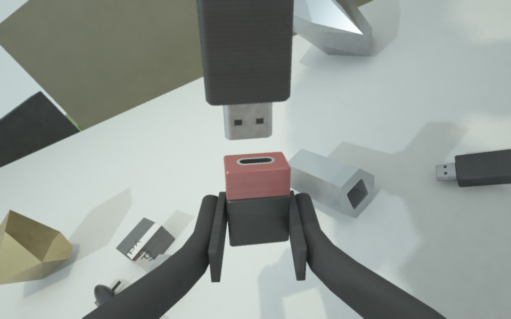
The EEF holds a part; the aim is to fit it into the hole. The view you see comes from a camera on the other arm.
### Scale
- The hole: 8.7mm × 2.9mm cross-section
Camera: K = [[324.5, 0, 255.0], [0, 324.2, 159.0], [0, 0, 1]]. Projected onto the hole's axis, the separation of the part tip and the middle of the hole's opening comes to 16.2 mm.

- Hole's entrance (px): [255, 160]
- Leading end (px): [248, 136]
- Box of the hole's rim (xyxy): [239, 157, 271, 163]
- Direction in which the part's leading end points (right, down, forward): [0.02, 0.87, 0.50]
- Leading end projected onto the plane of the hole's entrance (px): [251, 214]
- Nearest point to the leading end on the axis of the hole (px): [254, 101]
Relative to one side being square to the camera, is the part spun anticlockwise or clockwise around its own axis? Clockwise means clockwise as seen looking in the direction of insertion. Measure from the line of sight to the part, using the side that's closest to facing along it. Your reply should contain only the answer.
Anticlockwise
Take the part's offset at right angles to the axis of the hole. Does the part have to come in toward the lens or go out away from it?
out
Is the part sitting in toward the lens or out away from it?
in
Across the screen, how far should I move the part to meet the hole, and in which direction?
1.4 mm to the right
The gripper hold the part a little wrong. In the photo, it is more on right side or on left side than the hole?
Left side
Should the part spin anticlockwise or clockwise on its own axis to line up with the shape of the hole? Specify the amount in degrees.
0.0 deg
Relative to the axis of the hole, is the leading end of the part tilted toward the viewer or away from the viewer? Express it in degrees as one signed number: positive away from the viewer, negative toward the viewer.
6.0
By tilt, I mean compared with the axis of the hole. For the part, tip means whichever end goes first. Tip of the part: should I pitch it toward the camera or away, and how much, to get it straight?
Toward, 6.0°
